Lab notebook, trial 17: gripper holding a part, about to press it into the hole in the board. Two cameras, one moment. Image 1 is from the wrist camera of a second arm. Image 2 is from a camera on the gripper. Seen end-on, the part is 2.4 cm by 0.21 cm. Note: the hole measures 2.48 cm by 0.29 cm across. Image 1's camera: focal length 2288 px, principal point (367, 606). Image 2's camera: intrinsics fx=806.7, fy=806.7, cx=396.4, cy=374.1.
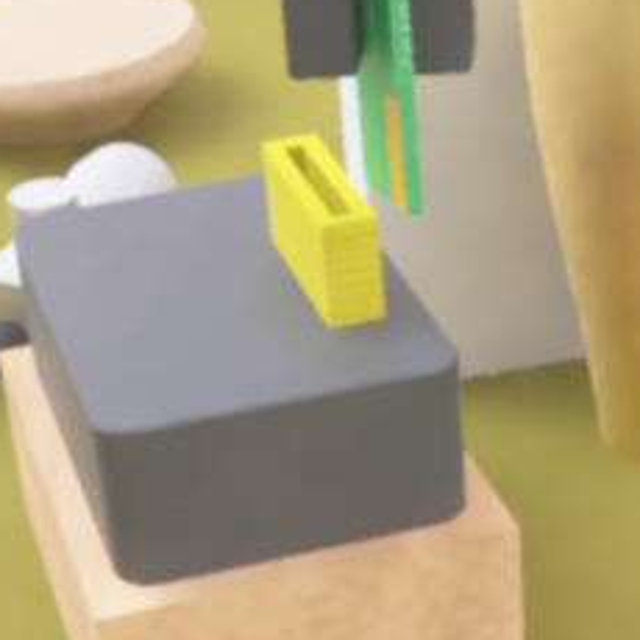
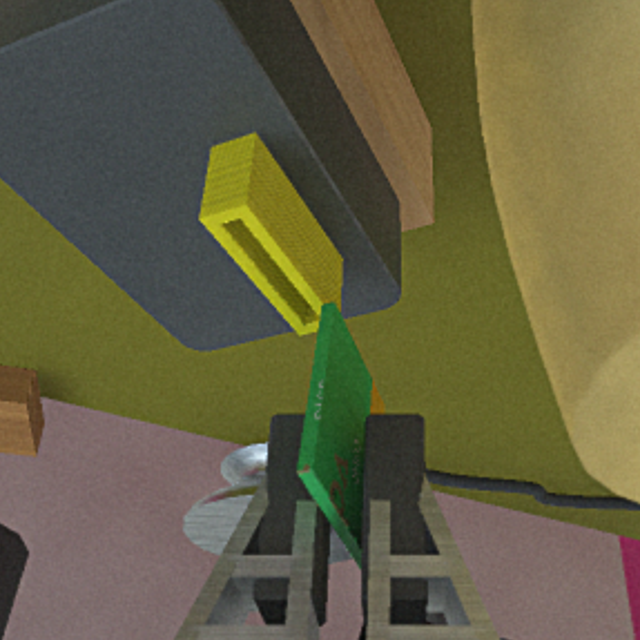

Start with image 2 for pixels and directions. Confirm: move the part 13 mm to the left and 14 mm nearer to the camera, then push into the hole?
Not yet. Swing the part's rear end 3.4 deg to the right and 12.2 deg further from the camera, pivoting on its leading end. Twist it 3.6 deg anticlockwise, as seen from its rear end. Then make that move, and slide it straight in.
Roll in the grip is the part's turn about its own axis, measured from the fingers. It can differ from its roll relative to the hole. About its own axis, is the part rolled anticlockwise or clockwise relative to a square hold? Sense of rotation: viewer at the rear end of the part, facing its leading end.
Anticlockwise
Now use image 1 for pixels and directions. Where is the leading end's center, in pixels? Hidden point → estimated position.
(392, 197)
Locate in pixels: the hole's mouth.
(317, 178)
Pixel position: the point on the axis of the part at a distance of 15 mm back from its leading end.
(382, 70)
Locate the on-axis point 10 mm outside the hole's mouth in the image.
(310, 103)
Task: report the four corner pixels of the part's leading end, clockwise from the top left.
(363, 182), (380, 180), (423, 213), (406, 215)
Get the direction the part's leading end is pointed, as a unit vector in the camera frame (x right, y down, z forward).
[0.08, 0.93, 0.35]
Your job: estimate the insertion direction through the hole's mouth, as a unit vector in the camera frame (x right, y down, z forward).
[0.07, 0.83, 0.55]
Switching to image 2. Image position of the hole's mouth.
(275, 277)
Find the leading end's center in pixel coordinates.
(355, 357)
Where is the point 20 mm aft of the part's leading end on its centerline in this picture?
(346, 455)
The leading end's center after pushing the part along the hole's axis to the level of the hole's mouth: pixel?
(356, 338)
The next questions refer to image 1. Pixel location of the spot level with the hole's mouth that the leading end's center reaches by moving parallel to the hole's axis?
(394, 226)
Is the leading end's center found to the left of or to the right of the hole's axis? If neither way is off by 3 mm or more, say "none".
Right
